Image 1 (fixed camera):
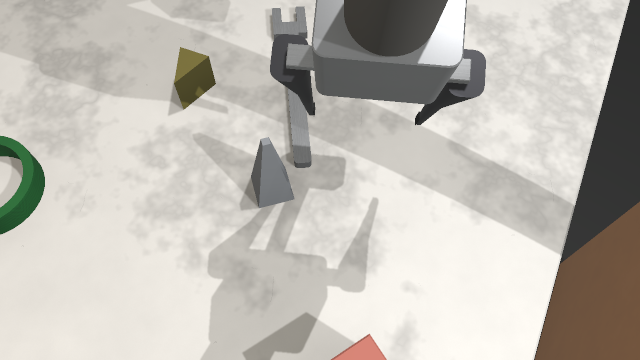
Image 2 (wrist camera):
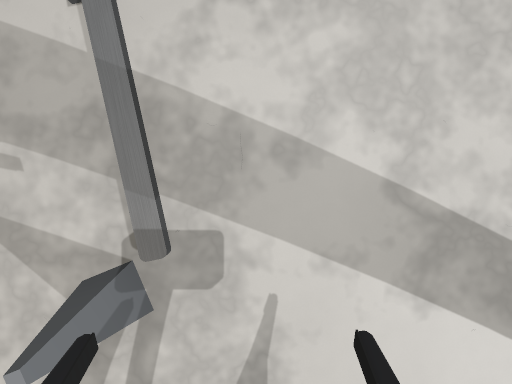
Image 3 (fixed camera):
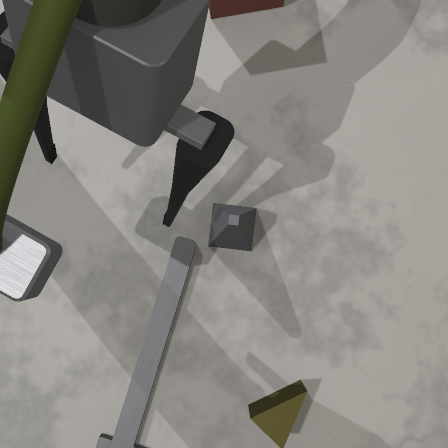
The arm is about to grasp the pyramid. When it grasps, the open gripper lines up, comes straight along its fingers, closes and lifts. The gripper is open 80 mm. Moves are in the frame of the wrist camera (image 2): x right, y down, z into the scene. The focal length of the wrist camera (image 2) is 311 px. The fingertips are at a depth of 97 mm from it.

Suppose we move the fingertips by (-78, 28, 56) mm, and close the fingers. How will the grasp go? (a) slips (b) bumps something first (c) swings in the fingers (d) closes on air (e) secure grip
e

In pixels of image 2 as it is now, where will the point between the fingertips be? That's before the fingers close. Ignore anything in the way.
(78, 342)

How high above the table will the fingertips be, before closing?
44 mm
